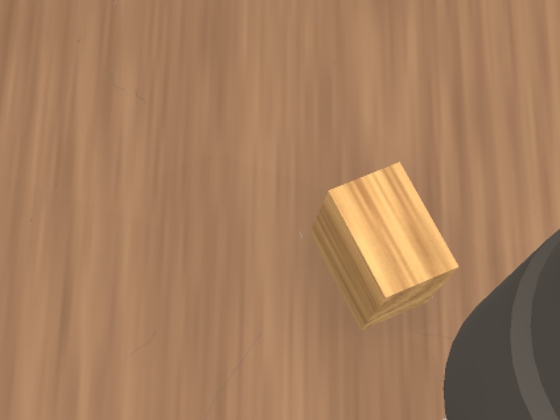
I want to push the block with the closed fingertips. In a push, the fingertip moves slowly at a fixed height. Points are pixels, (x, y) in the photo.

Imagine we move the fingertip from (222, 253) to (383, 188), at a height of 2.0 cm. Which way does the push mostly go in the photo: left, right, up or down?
right

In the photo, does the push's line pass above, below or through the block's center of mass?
Above it

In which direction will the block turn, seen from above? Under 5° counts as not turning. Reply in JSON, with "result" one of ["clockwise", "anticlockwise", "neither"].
{"result": "clockwise"}
